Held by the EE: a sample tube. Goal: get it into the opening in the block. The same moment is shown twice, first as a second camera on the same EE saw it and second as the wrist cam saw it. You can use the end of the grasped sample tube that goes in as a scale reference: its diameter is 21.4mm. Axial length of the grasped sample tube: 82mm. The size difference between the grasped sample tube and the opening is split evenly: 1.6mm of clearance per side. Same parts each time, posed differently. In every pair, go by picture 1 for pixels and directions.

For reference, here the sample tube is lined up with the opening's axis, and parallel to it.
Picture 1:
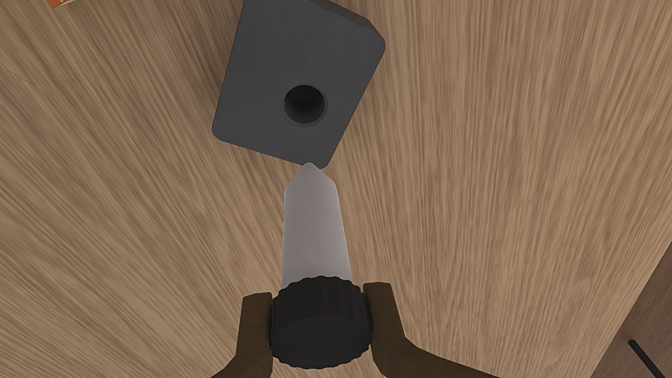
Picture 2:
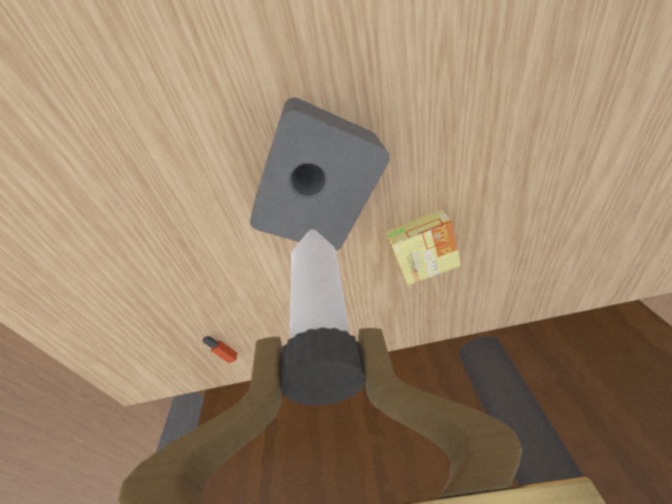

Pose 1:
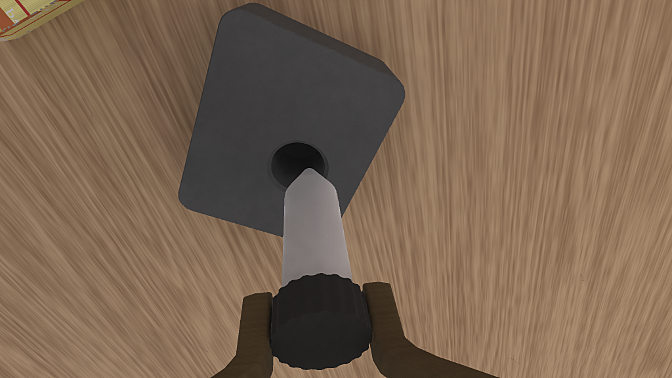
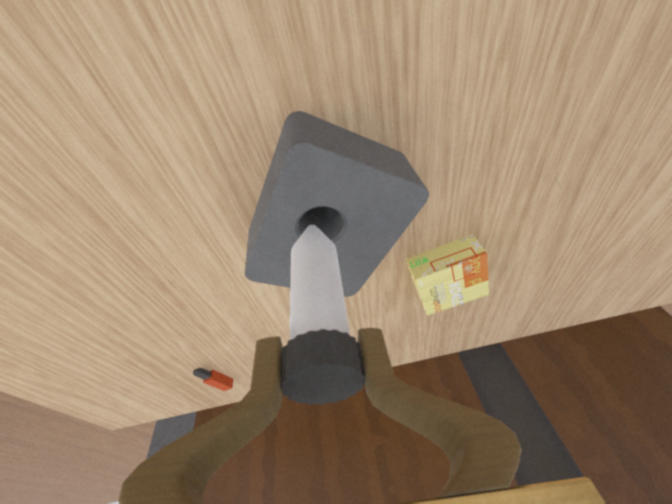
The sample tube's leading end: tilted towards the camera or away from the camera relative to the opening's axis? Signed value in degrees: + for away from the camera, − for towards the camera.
-3.4

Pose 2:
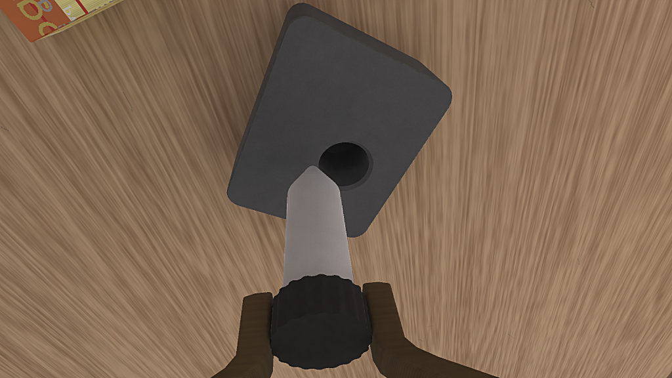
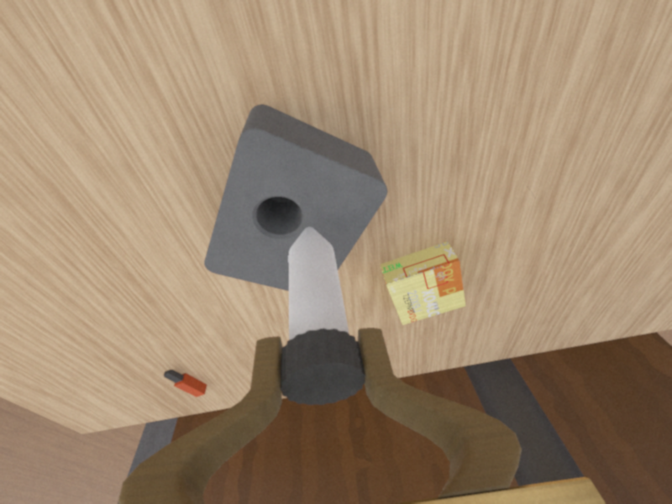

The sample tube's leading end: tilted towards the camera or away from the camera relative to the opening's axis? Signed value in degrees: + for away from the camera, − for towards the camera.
-0.9

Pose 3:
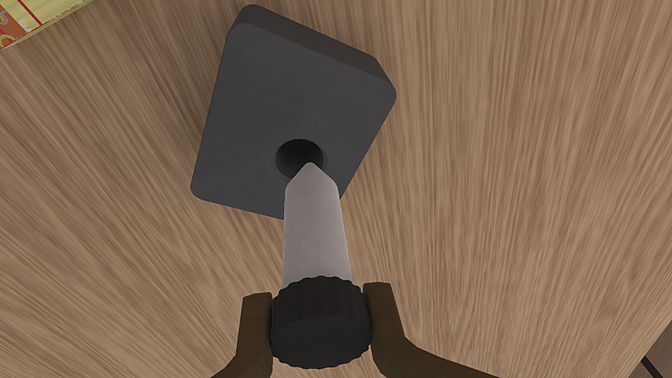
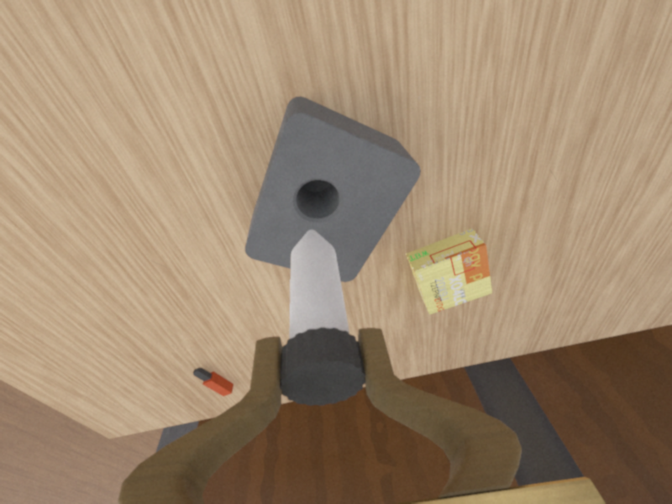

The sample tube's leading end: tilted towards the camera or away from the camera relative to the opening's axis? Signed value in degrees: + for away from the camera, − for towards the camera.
0.0
